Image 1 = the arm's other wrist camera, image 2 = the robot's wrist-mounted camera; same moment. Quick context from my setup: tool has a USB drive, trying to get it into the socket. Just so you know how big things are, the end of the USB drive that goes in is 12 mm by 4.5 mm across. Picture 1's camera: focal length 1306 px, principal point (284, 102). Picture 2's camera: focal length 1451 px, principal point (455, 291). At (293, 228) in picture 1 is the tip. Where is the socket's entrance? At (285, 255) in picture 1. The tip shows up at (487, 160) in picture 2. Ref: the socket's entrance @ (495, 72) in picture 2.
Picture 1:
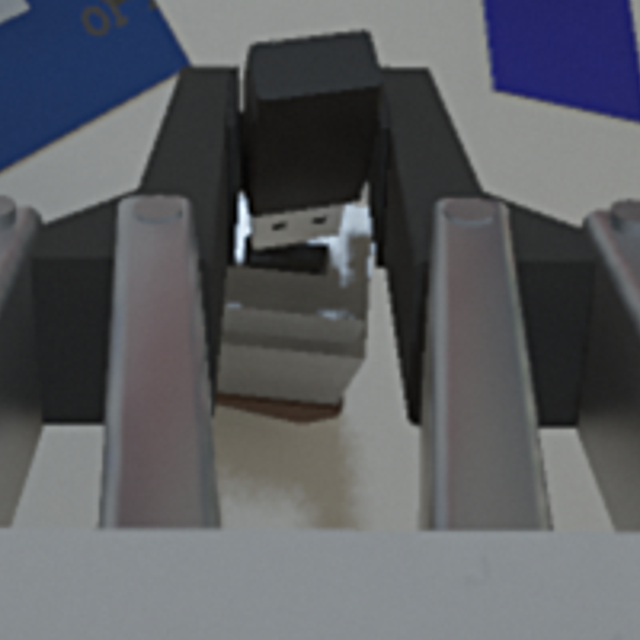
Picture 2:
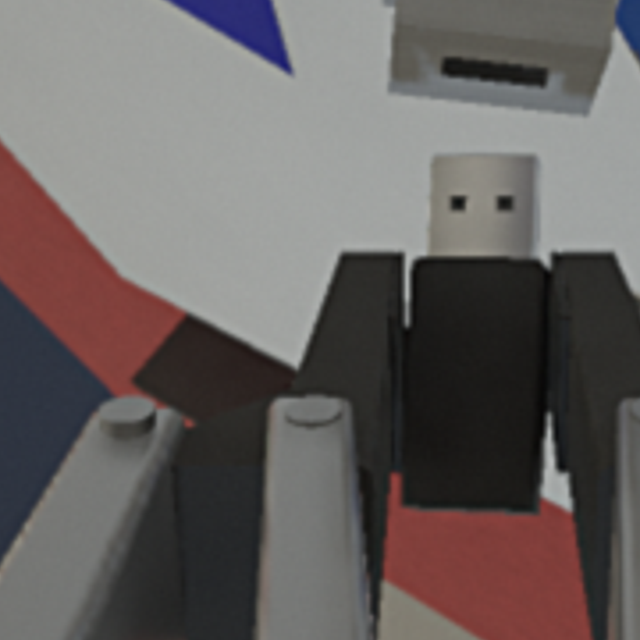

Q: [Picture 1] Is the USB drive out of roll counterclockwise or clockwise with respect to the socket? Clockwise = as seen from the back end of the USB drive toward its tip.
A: Counterclockwise

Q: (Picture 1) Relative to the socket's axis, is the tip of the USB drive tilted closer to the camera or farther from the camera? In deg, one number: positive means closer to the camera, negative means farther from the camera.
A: 7.3

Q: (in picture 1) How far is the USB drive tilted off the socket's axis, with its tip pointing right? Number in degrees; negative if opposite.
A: 4.4

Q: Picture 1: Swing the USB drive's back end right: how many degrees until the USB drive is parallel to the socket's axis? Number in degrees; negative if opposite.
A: 4.4

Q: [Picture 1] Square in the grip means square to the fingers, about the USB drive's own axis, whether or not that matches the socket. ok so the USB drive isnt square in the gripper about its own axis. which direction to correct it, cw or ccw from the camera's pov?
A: cw

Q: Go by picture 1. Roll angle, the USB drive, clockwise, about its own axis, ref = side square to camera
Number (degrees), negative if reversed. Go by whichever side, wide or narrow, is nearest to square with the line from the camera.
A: -17.7

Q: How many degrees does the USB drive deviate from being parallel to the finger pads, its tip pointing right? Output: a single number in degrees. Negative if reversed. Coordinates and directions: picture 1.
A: -2.8
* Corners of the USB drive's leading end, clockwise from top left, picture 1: (247, 219), (333, 207), (340, 236), (252, 249)
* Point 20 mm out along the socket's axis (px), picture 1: (300, 206)
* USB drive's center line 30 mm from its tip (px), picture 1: (309, 108)
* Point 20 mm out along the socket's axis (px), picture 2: (480, 233)
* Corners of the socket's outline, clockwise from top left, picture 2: (442, 55), (552, 68), (546, 88), (439, 76)
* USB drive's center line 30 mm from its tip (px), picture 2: (474, 426)
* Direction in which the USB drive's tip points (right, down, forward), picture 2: [0.05, -0.98, 0.20]
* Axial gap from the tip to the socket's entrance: 11.0 mm
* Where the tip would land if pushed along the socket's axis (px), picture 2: (495, 73)
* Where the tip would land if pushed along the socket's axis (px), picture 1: (285, 253)
